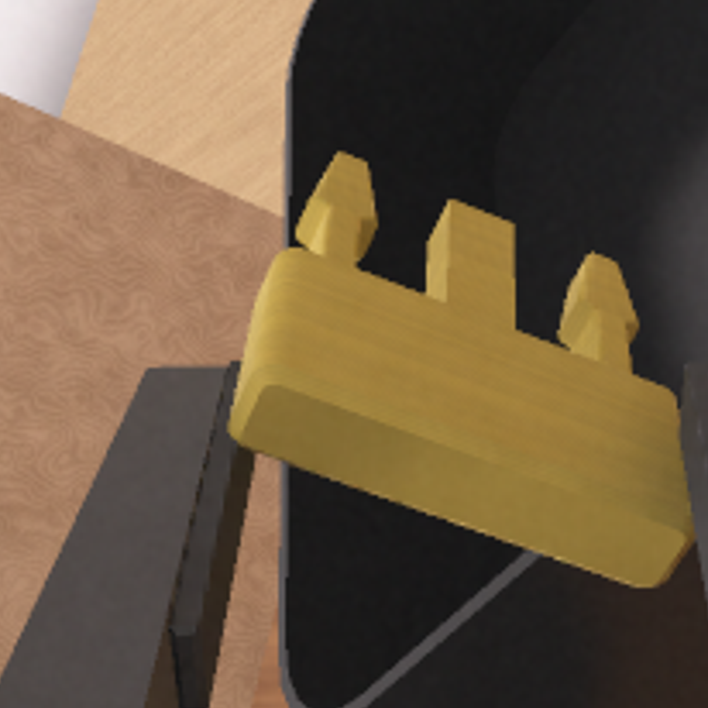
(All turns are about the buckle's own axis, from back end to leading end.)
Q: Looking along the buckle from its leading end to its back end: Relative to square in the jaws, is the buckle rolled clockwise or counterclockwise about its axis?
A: Counterclockwise
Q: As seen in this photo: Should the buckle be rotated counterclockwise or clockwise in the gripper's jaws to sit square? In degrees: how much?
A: 24° counterclockwise
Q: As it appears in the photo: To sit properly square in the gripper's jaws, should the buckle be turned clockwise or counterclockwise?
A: Counterclockwise
